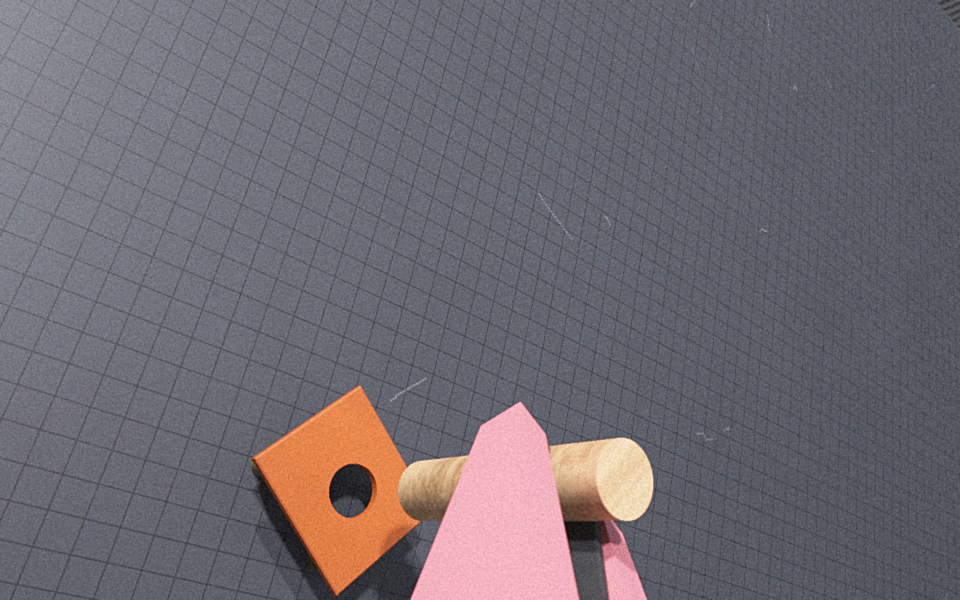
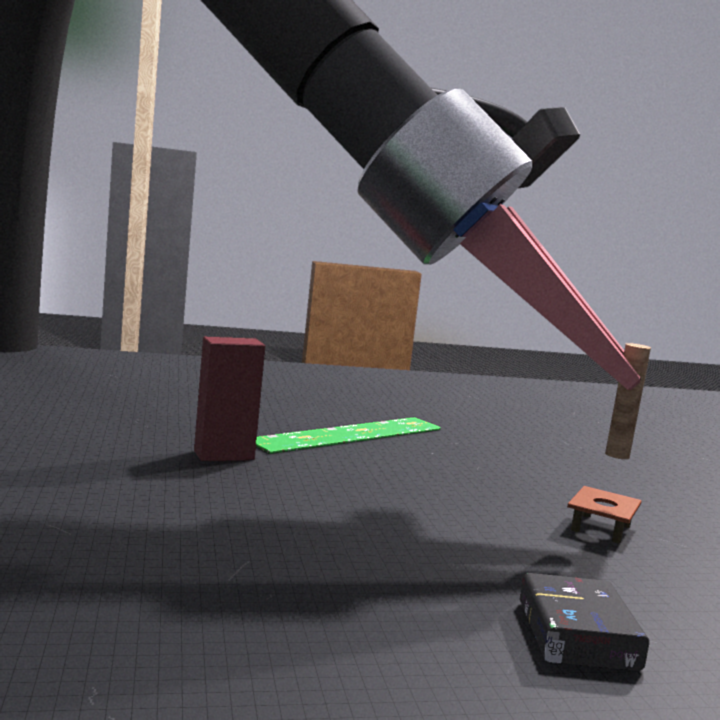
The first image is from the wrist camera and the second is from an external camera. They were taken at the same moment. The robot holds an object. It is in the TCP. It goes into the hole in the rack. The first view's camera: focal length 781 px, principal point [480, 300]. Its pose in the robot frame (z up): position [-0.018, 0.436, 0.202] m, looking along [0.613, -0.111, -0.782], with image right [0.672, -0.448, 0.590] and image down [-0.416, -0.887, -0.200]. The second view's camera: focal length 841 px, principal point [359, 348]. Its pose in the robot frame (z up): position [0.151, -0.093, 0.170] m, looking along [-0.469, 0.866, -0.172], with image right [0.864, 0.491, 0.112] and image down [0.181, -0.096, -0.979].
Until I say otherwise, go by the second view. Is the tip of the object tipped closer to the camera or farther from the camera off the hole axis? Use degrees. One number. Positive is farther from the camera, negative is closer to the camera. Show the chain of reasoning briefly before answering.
If it were straight, the object would be seen about 76° from end-on
It's seen about 76° from end-on
Its tail end leans 76 - 76 = 0°
=> 0
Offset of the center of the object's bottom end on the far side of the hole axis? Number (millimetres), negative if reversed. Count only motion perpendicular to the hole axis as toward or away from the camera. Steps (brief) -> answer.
The second view: tip at [617, 455], hole at [605, 502]
The first view: tip at [423, 490], hole at [353, 490]
Let g be the gap along the axis, d the offset away from the second view's camera, and s the offset to the right in the second view
s ≈ 2.0 mm
In the second view it looks 26.9 mm out along the axis: 0.95 g + 0.3 d = 26.9
In the first view it looks 15.9 mm out along the axis: 0.46 g - 0.6 d + 0.65 s = 15.9
Solving: g = 29.0 mm, d = -2.1 mm
=> -2.1
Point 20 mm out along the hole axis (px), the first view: [392, 489]
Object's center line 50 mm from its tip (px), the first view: [571, 482]
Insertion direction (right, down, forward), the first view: [-0.59, 0.20, 0.78]
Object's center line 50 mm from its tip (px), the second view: [633, 369]
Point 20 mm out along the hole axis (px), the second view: [611, 469]
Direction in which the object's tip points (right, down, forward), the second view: [-0.13, 0.98, 0.16]
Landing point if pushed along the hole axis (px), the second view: [608, 504]
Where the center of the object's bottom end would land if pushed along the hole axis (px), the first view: [363, 491]
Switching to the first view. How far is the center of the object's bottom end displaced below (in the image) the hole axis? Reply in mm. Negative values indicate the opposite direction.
0.3
